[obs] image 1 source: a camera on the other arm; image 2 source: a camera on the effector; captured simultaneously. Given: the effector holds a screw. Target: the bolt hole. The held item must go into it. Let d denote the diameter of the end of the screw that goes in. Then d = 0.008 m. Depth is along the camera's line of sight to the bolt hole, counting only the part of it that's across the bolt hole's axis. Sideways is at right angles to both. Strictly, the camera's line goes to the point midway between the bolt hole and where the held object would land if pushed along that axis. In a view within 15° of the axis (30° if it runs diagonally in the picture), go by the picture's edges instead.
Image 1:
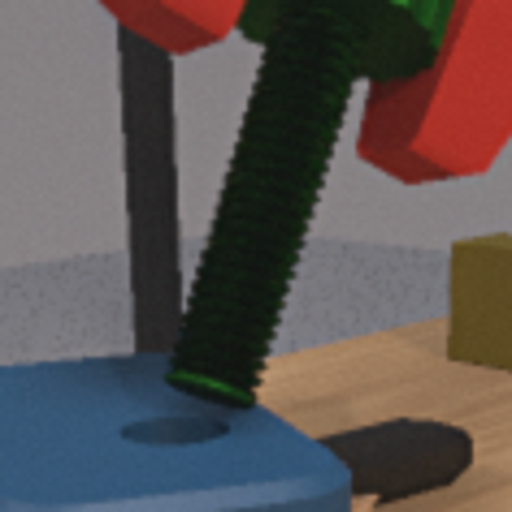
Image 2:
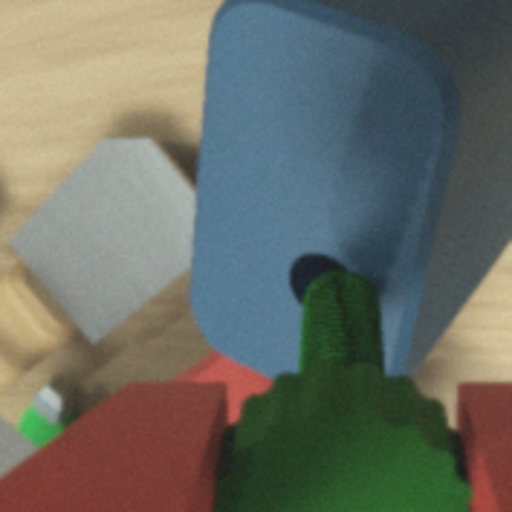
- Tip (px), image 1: (208, 394)
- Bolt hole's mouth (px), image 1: (175, 430)
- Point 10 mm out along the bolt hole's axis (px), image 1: (169, 302)
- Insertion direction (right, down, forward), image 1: [0.02, 0.93, 0.38]
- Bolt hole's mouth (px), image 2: (324, 288)
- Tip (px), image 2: (341, 303)
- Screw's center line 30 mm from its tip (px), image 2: (341, 462)
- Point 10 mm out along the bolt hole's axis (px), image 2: (276, 340)
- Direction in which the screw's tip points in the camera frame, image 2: [0.00, -0.37, 0.93]
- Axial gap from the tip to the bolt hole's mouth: 2.3 mm
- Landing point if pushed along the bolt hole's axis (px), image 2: (351, 292)
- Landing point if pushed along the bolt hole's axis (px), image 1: (209, 423)
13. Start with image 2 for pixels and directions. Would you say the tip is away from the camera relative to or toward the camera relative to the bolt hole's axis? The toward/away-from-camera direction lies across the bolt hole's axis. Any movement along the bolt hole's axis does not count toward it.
Toward
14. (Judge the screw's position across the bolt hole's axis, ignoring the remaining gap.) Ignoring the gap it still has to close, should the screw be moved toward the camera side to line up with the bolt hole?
No
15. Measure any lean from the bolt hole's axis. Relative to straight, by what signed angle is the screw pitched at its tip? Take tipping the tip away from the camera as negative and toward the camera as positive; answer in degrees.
-25.5°
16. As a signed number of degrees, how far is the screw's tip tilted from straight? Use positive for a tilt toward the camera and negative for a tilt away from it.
-25.5°
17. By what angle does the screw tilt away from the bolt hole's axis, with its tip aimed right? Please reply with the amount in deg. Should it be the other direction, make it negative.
-15.6
